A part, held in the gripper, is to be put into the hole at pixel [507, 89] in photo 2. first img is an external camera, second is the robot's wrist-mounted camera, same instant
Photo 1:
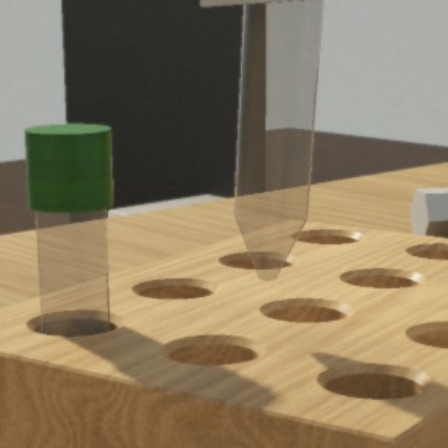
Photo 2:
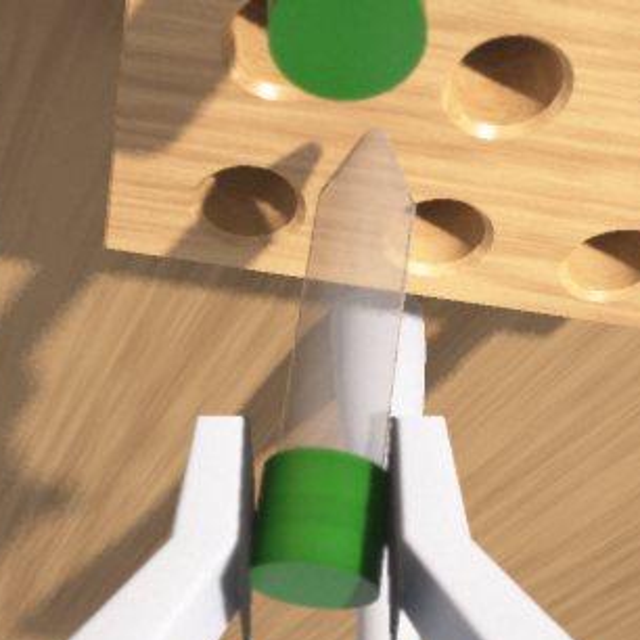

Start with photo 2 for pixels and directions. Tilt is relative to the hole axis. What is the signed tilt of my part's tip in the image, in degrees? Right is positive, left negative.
8°
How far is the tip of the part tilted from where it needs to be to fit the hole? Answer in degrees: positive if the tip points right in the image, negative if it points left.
+8°
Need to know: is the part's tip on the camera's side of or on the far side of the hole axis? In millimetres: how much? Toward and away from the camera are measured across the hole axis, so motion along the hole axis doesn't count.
camera's side, 4.4 mm
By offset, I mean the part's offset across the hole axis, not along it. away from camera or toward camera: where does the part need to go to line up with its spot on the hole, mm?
away from camera, 4.4 mm
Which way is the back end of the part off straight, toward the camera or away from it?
Away from the camera, by 5°.
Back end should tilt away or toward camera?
toward
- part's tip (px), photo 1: [267, 277]
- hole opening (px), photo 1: [306, 310]
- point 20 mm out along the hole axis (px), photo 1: [307, 212]
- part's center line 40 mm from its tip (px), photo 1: [280, 63]
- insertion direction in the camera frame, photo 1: [0.00, 0.96, 0.27]
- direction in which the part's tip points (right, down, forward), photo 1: [-0.04, 0.91, 0.42]
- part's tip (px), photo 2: [375, 136]
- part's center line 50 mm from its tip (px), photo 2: [331, 454]
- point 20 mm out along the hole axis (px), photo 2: [518, 190]
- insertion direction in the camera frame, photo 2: [0.00, -0.88, 0.48]
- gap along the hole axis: 11.1 mm
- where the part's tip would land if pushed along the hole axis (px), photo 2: [374, 81]
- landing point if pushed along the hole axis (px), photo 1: [267, 334]
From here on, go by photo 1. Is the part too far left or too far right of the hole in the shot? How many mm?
Left, 7.7 mm
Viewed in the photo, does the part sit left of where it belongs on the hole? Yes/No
Yes
